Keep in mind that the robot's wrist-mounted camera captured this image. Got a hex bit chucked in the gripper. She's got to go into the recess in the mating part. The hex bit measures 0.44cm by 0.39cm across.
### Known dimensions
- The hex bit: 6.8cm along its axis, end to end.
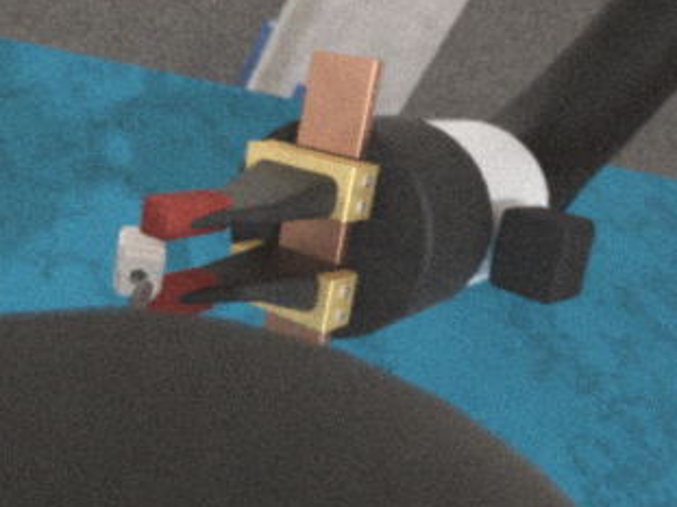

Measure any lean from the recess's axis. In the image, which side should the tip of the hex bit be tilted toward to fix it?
Left
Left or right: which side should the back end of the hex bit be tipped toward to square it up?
Right
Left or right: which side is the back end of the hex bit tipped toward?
Left
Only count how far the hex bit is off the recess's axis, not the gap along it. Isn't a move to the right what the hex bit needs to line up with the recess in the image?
No
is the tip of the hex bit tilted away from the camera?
yes
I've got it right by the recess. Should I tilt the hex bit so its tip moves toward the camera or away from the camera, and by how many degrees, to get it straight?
Tip toward the camera, 5°
